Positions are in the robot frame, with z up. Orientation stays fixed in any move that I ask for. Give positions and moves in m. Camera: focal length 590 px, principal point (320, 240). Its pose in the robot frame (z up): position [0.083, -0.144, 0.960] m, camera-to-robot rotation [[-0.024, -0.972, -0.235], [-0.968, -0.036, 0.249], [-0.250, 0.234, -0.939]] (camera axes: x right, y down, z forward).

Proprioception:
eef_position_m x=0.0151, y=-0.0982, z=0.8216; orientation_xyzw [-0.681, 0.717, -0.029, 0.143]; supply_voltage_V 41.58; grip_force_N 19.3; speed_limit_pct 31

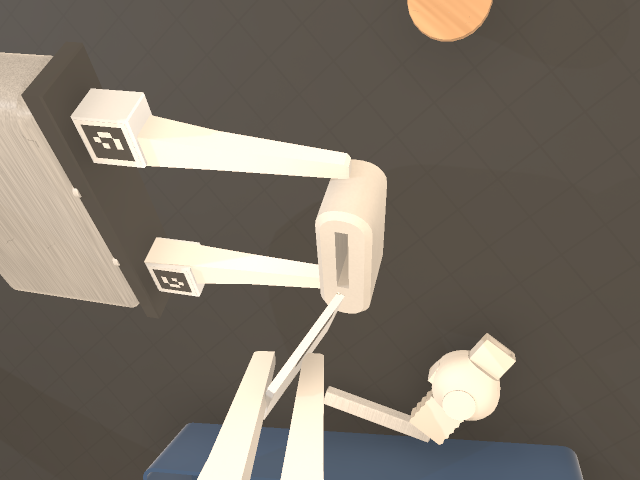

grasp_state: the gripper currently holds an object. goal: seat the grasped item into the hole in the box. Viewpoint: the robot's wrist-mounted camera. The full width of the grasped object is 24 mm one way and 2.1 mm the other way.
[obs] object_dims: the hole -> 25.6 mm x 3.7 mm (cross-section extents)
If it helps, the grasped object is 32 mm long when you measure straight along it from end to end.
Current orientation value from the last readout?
[-0.681, 0.717, -0.029, 0.143]
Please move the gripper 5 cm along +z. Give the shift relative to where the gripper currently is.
x=0.0000, y=0.0000, z=0.0500
